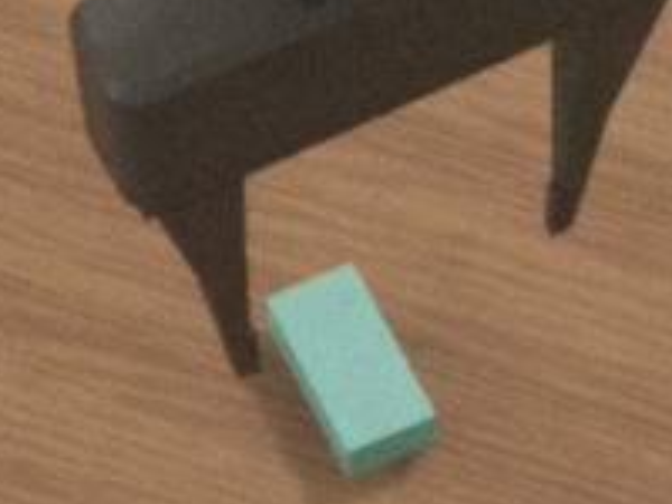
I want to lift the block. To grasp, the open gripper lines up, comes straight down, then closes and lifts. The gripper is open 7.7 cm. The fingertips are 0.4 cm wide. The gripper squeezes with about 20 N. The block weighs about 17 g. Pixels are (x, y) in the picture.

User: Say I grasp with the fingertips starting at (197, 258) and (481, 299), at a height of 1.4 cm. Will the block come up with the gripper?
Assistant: No
